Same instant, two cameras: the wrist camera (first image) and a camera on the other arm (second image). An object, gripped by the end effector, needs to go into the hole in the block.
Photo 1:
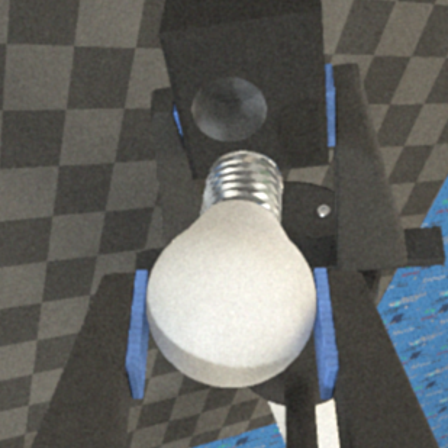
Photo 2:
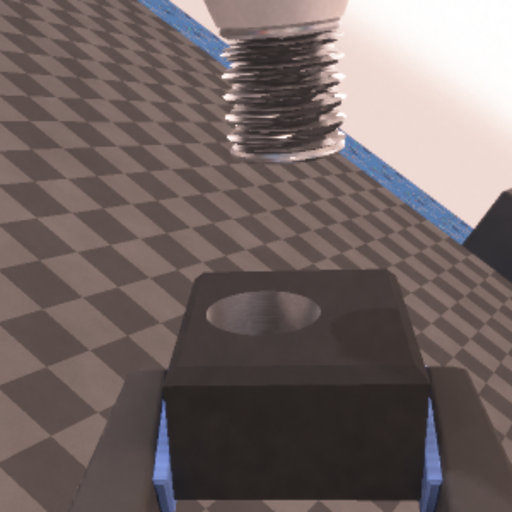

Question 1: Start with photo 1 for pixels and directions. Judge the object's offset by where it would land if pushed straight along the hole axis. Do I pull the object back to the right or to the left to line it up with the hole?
left
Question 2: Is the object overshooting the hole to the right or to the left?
right
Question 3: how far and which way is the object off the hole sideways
4 mm right
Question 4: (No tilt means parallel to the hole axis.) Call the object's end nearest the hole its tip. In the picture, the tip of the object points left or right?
right
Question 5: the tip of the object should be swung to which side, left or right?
left
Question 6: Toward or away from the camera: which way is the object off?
Away from the camera
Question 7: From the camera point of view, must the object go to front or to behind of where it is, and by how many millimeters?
To front, 1 mm
